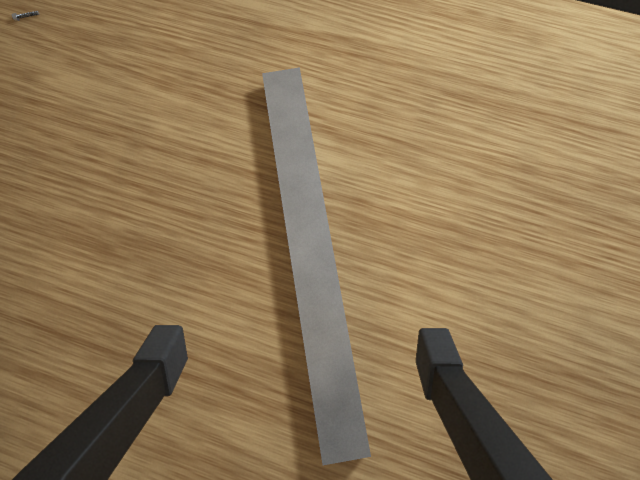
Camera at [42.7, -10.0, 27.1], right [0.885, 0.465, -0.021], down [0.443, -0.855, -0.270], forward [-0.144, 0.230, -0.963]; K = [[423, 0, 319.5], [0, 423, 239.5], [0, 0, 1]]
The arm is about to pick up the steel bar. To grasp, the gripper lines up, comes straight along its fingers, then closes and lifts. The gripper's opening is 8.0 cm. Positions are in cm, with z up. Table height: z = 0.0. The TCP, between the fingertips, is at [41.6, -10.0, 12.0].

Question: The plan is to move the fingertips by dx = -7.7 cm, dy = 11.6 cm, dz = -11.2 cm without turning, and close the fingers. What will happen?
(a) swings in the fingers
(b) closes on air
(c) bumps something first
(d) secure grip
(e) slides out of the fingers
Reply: a
